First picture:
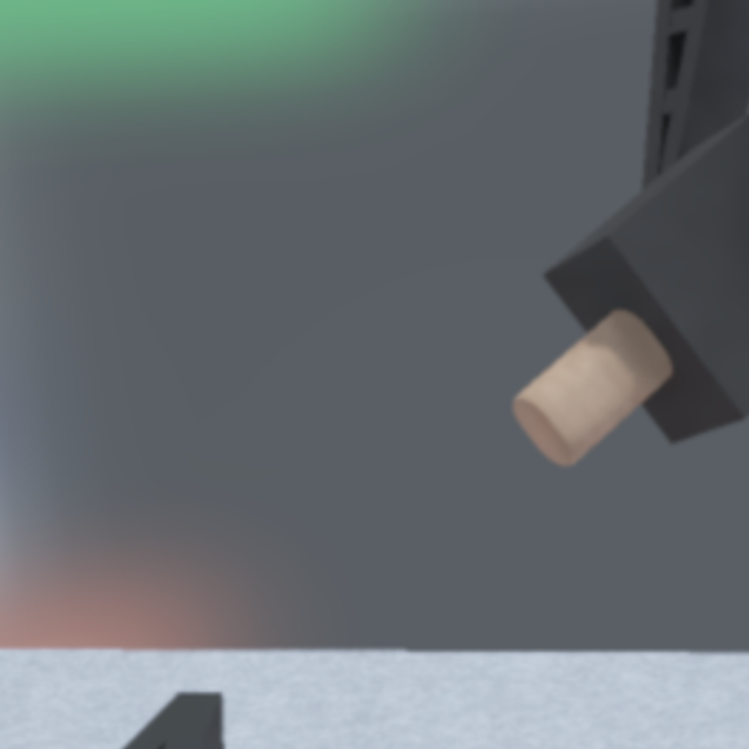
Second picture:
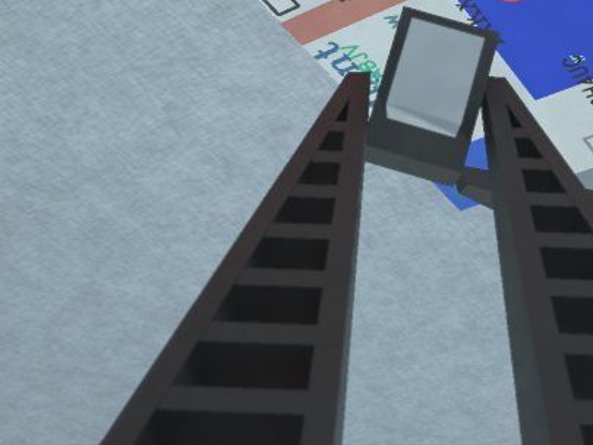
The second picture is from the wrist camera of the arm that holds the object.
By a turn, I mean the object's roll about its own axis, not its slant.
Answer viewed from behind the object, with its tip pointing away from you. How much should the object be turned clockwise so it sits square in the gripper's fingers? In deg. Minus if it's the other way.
-14

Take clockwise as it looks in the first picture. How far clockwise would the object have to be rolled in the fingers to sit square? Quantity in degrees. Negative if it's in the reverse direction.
14

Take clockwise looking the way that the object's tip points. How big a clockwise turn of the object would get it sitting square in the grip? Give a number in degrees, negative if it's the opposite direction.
-14
